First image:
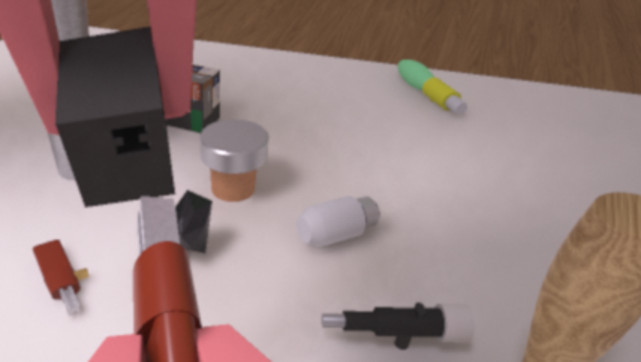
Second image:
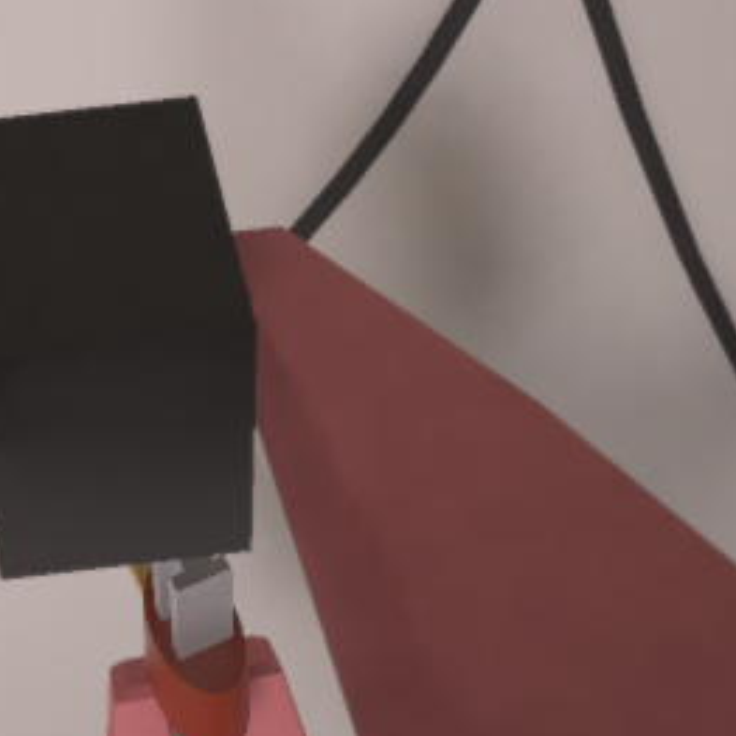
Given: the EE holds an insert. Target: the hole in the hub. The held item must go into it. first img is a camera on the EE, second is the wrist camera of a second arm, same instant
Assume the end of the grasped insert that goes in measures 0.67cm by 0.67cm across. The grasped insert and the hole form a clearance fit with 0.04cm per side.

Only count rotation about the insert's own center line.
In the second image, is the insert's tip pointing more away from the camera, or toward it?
toward

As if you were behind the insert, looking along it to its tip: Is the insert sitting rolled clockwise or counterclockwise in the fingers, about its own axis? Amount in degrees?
clockwise, 13 degrees

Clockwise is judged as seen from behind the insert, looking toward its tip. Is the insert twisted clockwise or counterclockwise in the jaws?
clockwise

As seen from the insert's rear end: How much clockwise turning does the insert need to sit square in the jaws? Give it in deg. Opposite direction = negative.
-13

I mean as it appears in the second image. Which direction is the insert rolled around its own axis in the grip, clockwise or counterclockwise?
counterclockwise
